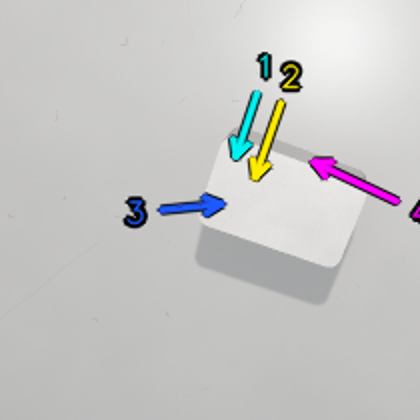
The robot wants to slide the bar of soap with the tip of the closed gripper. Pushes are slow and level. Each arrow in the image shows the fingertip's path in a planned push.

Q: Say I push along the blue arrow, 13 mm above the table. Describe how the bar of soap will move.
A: It slides along with almost no turn.
